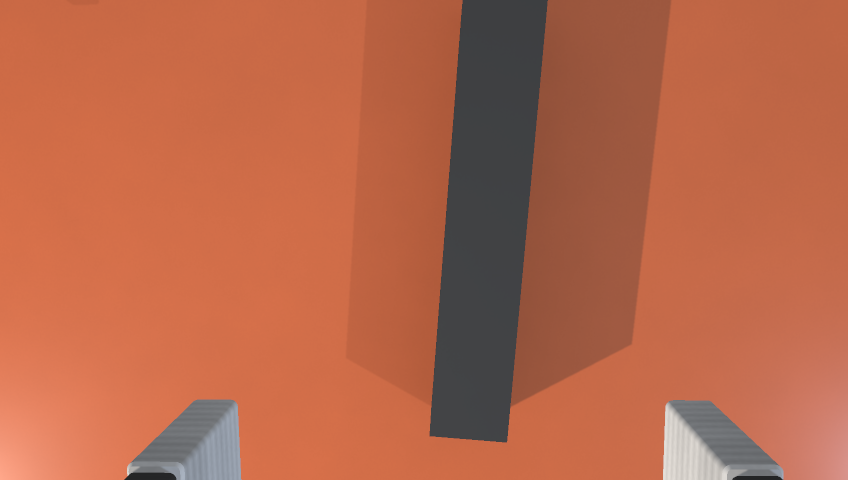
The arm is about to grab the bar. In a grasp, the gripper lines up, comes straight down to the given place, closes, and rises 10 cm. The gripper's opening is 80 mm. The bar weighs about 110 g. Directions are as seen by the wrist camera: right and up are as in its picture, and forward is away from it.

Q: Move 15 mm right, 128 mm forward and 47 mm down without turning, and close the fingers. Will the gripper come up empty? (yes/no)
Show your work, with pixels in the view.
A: Open fingertips: [370, 466] and [582, 467]
Their height above the table: 18 mm
Way in: clear.
Between the pads: nothing. They close 7 mm to the side of it.
Answer: yes

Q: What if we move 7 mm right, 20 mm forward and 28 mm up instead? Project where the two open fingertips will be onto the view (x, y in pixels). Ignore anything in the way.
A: [297, 291] and [663, 289]

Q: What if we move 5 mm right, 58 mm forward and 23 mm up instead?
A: [316, 300] and [607, 299]

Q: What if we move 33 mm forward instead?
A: [277, 403] and [613, 404]
